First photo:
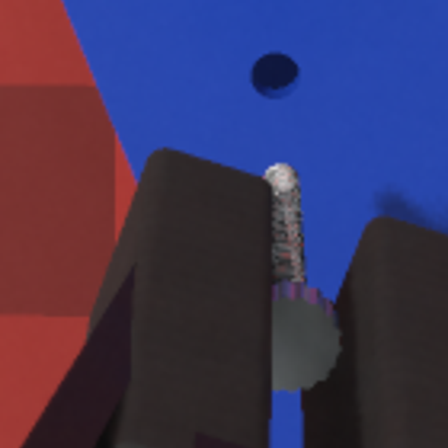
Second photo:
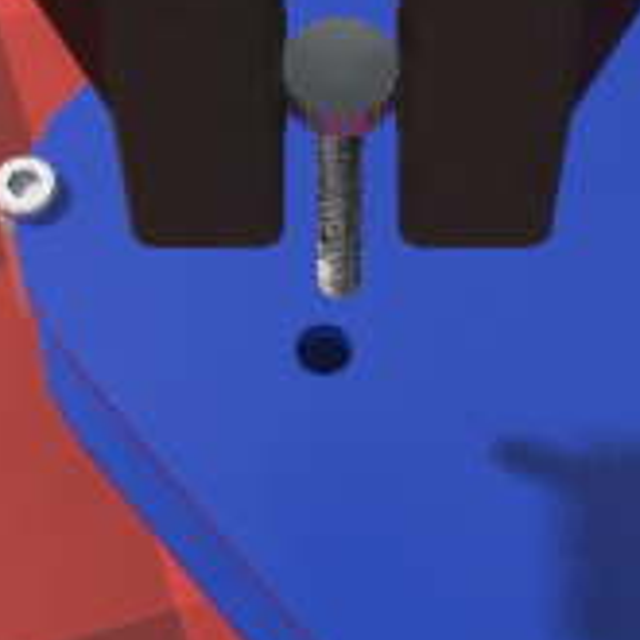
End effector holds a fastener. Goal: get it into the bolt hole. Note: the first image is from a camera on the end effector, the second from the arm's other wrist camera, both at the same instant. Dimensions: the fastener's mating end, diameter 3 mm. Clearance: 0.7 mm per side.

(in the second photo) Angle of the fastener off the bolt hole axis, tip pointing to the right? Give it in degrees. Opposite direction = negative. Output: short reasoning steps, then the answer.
Tip at (339, 281)
20 mm back along its center line: (340, 124)
If it were straight, that would be at (340, 124)
The difference has a component of 0.0 px to the left
At about 16.35 px/mm, that's 0.0 / 16.35 = 0.0 mm
Its rear end leans asin(0.0 / 20) = 0° that way
So: 0
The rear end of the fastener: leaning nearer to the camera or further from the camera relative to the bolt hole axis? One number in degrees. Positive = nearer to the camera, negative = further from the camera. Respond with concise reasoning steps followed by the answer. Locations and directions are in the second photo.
Tip at (339, 281)
20 mm back along its center line: (340, 124)
If it were straight, that would be at (340, 124)
The difference has a component of 0.0 px further from the camera
At about 13.84 px/mm, that's 0.0 / 13.84 = 0.0 mm
Its rear end leans asin(0.0 / 20) = 0° that way
So: 0
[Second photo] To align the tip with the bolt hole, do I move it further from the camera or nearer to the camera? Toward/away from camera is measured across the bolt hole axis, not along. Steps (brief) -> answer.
The second photo: tip at (339, 281), bolt hole at (324, 349)
The first photo: tip at (281, 179), bolt hole at (275, 75)
Let g be the gap along the axis, d the offset away from the second photo's camera, and s the offset to the right in the second photo
s ≈ 1.1 mm
In the second photo it looks 4.6 mm out along the axis: 0.46 g + 0.89 d - 0.01 s = 4.6
In the first photo it looks 8.3 mm out along the axis: 0.37 g - 0.87 d + 0.33 s = 8.3
Solving: g = 15.2 mm, d = -2.7 mm
So: further
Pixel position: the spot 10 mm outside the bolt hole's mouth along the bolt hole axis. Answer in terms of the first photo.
(277, 121)
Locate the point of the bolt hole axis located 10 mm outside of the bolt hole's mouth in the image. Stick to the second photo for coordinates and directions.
(323, 285)
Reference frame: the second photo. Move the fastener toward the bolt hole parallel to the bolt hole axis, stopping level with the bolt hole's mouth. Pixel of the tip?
(339, 380)
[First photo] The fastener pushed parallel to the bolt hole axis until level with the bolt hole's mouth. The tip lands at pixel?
(278, 105)
